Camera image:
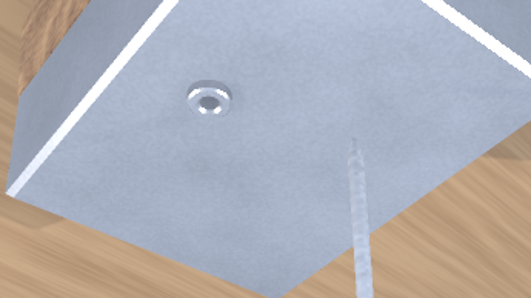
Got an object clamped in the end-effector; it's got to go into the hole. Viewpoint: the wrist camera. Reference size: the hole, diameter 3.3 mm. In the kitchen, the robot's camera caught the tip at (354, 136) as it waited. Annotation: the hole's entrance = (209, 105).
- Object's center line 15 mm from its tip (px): (359, 214)
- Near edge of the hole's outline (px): (208, 98)
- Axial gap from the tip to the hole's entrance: 10 mm
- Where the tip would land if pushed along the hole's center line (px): (351, 89)
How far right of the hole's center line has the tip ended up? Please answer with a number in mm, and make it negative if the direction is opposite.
24
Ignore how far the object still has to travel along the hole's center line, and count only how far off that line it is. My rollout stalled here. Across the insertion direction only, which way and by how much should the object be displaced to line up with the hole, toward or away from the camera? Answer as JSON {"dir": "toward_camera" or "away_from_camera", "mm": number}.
{"dir": "away_from_camera", "mm": 4}
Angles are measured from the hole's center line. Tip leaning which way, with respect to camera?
Toward the camera.
